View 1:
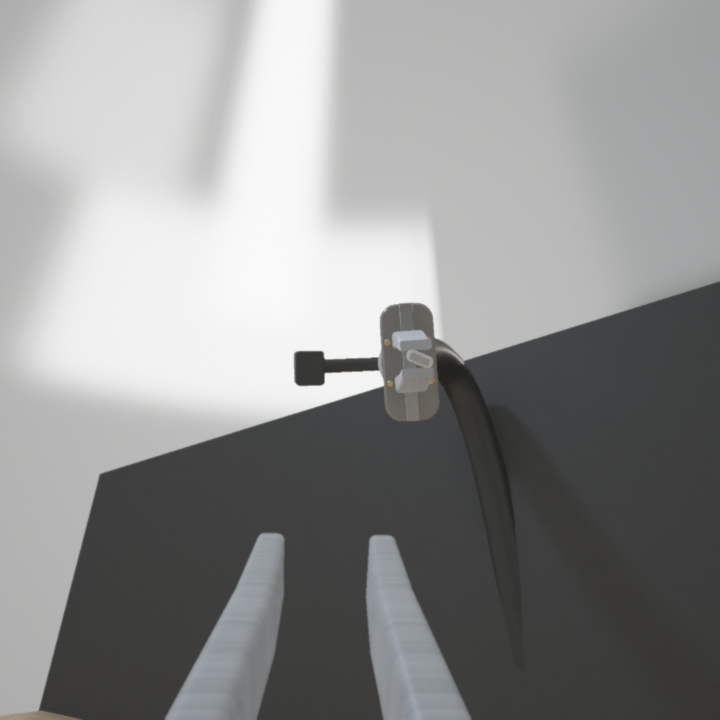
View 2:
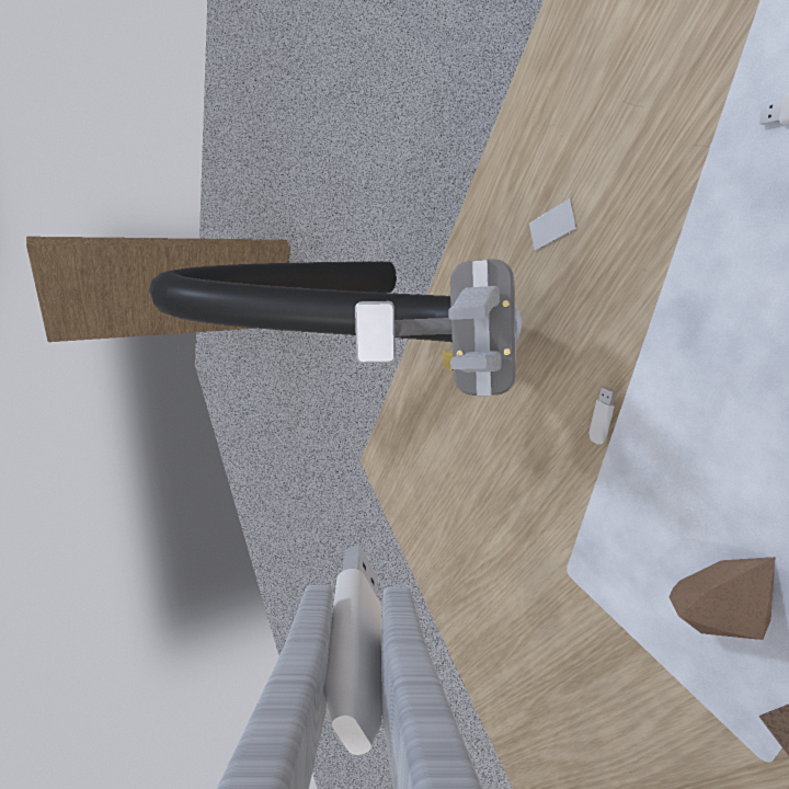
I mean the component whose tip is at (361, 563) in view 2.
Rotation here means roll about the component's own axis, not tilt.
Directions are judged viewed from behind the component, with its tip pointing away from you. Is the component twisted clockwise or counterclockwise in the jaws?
counterclockwise
